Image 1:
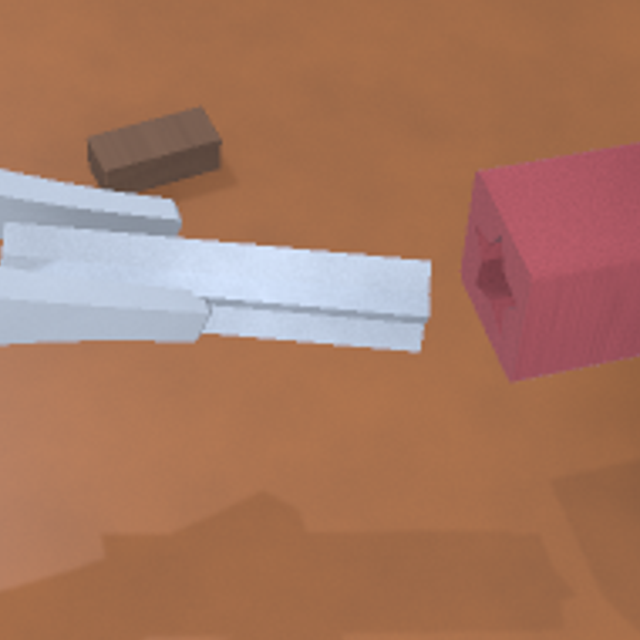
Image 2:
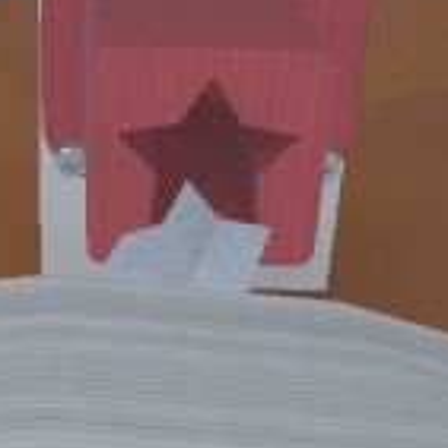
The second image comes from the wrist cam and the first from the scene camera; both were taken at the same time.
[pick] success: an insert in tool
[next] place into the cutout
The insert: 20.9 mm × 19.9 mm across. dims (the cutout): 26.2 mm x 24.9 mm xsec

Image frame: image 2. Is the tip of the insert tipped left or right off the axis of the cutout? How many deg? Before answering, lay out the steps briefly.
Tip at (199, 253)
10 mm back along its center line: (183, 286)
If it were straight, that would be at (206, 294)
The difference has a component of 20.8 px left
At about 7.69 px/mm, that's 20.8 / 7.69 = 2.7 mm
Its back end leans asin(2.7 / 10) = 16° that way, so its tip points right
So: right, 16°
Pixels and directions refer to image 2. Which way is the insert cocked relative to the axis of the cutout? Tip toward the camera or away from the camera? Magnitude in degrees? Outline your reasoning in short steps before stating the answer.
Tip at (199, 253)
10 mm back along its center line: (183, 286)
If it were straight, that would be at (206, 294)
The difference has a component of 8.7 px toward the camera
At about 6.33 px/mm, that's 8.7 / 6.33 = 1.4 mm
Its back end leans asin(1.4 / 10) = 8° that way, so its tip points away from the camera
So: away, 8°
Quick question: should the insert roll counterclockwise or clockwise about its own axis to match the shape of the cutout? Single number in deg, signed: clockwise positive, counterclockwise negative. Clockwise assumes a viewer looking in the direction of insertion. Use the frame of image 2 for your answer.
13
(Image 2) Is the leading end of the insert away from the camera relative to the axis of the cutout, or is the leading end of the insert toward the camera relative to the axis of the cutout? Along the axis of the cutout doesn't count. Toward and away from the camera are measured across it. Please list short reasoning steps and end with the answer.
Image 2: tip at (199, 253), cutout at (207, 161)
Image 1: tip at (424, 302), cutout at (493, 277)
Let g be the gap along the axis, d the offset away from image 2's camera, and s the offset to the right in image 2
s ≈ -3.3 mm
In image 2 it looks 12.2 mm out along the axis: 0.48 g + 0.88 d + 0.02 s = 12.2
In image 1 it looks 16.1 mm out along the axis: 0.95 g + 0.2 d - 0.25 s = 16.1
Solving: g = 14.8 mm, d = 5.8 mm
So: away
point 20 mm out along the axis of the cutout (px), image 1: (407, 294)
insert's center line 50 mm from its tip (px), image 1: (198, 282)
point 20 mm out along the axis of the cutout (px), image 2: (221, 233)
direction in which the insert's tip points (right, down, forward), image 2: [0.30, -0.54, 0.79]
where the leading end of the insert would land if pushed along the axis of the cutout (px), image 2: (191, 199)
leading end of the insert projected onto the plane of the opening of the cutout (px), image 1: (487, 290)
